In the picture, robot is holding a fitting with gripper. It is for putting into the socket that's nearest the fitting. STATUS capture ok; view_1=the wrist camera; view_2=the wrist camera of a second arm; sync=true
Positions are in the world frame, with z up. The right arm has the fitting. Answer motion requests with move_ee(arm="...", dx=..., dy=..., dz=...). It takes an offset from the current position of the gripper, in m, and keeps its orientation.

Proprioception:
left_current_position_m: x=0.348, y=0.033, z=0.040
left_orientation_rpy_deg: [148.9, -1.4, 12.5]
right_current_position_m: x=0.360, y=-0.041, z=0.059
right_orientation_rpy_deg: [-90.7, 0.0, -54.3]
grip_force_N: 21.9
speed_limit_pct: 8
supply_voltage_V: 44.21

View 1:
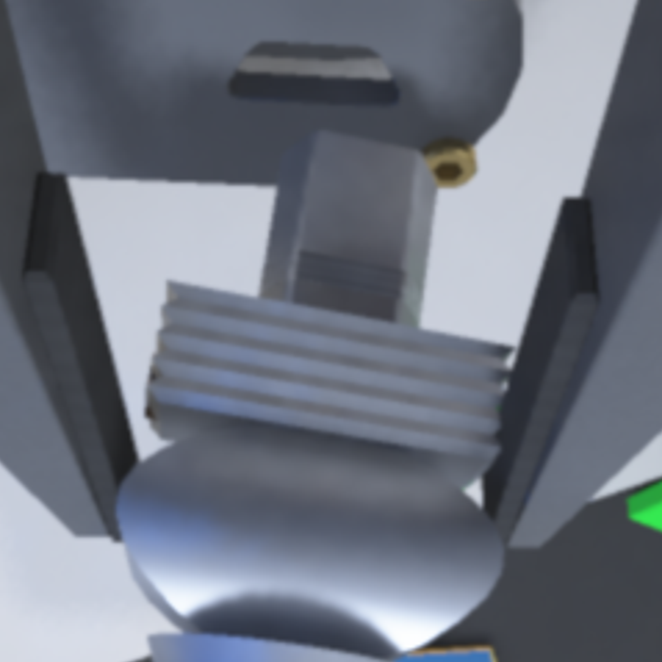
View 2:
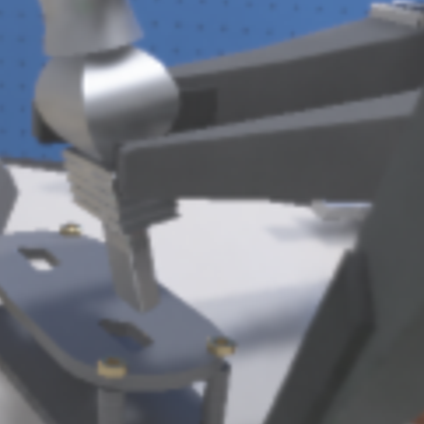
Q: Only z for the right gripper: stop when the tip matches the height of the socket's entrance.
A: move_ee(arm="right", dx=0.000, dy=0.000, dz=-0.009)
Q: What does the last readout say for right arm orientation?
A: [-90.7, 0.0, -54.3]
